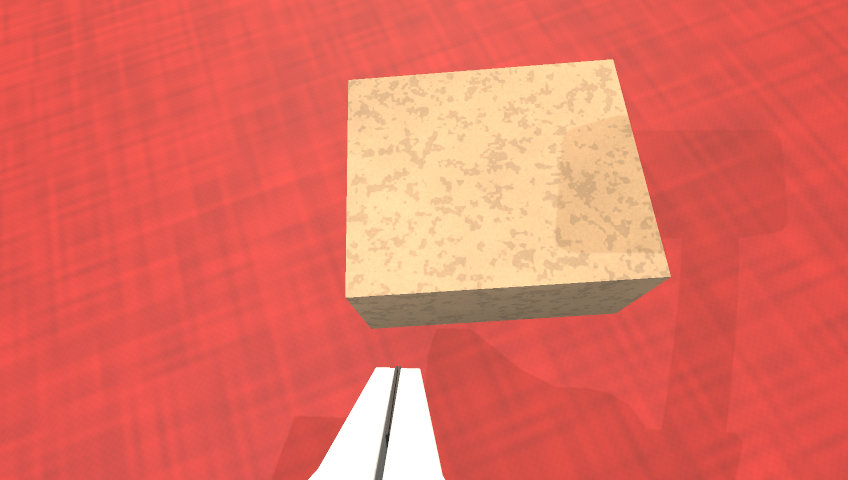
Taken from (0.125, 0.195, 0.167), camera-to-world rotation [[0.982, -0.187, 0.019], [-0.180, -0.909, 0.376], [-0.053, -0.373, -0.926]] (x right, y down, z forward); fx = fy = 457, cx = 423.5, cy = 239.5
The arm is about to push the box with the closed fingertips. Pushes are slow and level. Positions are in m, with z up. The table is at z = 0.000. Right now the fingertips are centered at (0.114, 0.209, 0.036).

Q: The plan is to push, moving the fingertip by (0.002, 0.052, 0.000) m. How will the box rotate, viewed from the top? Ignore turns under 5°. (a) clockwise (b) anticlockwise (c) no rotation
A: a
